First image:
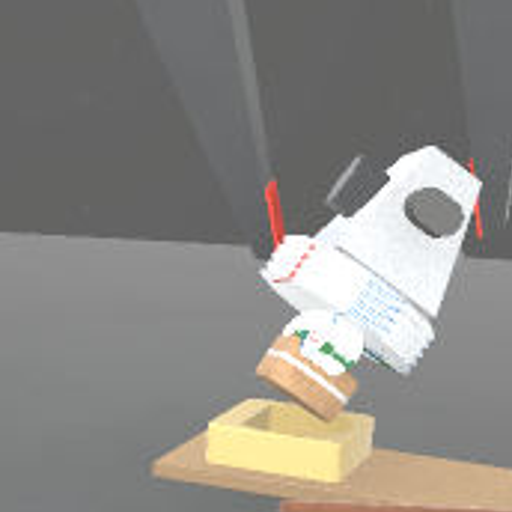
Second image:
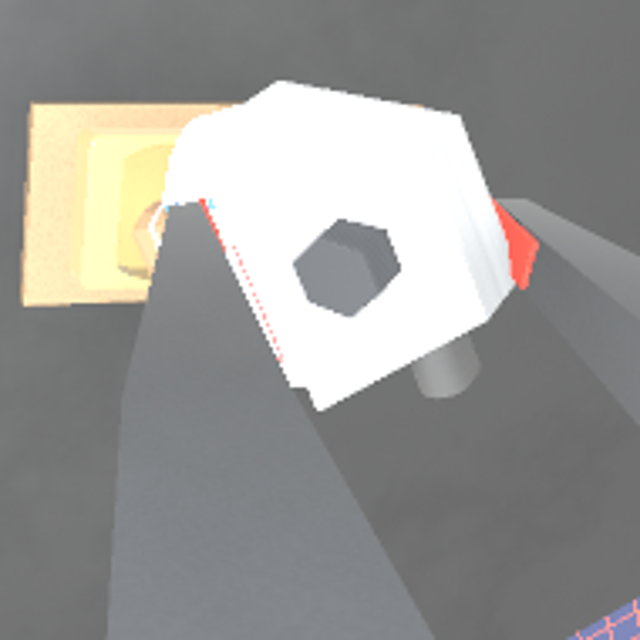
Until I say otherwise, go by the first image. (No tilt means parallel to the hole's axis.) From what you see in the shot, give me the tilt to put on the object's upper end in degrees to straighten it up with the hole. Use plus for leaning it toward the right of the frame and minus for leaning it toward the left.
-30°

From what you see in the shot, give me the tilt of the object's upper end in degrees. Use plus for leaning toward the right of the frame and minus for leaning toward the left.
30°

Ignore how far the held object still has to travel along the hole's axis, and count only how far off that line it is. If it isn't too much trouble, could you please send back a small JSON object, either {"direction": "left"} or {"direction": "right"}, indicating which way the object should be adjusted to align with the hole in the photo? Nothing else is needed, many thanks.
{"direction": "right"}

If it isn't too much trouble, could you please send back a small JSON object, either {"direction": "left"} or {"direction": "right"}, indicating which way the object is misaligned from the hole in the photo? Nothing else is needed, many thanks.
{"direction": "left"}

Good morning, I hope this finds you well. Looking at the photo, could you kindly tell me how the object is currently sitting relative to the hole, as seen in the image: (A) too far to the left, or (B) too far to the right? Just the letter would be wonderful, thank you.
A

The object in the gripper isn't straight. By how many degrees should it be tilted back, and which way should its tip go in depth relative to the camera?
17°, tip away from the camera

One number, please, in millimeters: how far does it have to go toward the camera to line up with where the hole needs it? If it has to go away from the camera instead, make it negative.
-8 mm

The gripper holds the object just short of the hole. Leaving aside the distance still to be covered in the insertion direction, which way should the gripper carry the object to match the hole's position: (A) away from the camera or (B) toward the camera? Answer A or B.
A

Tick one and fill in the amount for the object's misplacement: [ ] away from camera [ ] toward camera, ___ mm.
Toward camera, 8 mm
